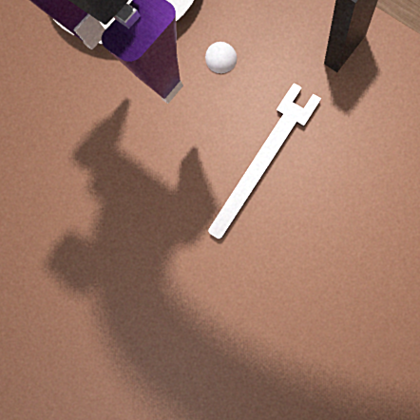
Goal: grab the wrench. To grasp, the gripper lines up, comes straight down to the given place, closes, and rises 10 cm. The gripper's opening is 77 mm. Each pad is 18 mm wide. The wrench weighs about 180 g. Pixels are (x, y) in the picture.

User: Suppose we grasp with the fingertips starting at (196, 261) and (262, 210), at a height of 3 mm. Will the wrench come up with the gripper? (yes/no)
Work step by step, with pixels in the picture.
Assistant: Way in: clear.
The fingers overlap it by 5 mm from their tips.
They only catch its edge, so the first finger pushes it aside.
Answer: no
